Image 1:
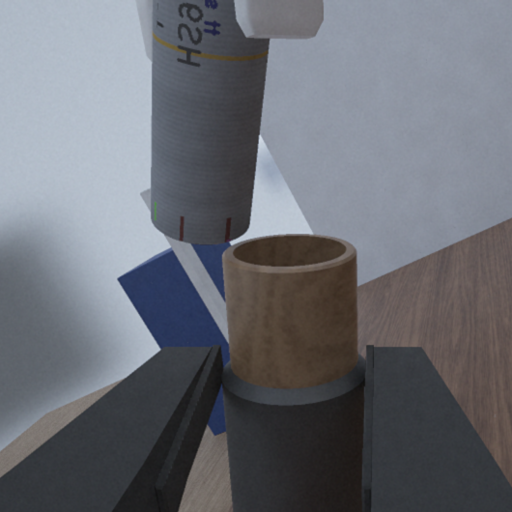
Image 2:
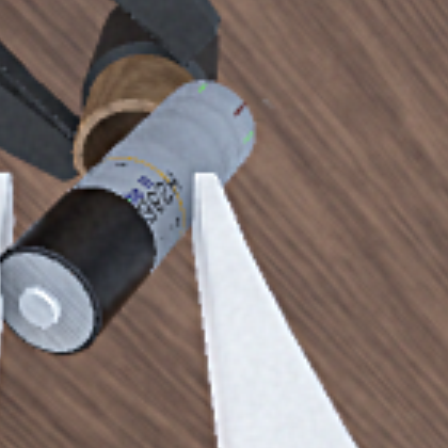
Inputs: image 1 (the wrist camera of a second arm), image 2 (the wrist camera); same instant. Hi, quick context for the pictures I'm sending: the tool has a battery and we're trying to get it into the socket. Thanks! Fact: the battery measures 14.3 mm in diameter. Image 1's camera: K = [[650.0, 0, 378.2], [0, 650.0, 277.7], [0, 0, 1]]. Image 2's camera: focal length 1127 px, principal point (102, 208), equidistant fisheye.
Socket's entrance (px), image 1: (290, 249)
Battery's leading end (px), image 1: (201, 220)
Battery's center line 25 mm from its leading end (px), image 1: (211, 52)
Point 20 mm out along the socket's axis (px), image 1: (283, 108)
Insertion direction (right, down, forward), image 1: [0.00, 0.95, 0.32]
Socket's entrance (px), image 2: (135, 158)
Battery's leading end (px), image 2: (210, 125)
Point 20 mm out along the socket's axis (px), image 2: (120, 227)
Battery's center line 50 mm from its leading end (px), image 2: (42, 303)
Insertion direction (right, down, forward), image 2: [0.13, -0.52, 0.85]
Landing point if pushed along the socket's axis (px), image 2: (211, 114)
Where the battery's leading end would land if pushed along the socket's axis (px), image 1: (203, 243)
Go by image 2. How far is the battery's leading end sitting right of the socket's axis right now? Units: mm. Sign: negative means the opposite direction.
10.2
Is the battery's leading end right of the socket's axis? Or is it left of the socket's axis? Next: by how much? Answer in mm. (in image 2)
Right, 10.2 mm
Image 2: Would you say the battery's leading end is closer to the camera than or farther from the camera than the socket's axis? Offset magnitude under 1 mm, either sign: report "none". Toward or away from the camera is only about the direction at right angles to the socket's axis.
Closer
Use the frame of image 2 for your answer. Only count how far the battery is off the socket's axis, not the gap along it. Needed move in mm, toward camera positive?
-9.5 mm
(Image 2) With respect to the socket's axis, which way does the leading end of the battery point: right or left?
Right
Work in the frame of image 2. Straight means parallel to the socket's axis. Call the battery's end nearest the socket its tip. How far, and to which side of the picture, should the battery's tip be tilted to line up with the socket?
19° to the left
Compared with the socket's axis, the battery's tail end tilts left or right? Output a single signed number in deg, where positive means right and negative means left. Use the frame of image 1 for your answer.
8
